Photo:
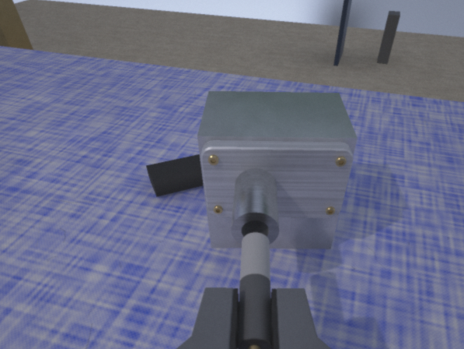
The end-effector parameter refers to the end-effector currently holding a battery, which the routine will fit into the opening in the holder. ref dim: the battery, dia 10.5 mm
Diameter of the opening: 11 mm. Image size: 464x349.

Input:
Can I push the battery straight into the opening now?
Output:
Yes. It's lined up and straight, so push it straight in.
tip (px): [255, 241]
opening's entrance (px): [255, 231]
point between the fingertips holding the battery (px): [254, 300]
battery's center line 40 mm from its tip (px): [254, 335]
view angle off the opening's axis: 42.8°
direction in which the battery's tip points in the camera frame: [0.00, -0.73, 0.69]
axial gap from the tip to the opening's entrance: 6.2 mm
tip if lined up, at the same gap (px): [255, 242]
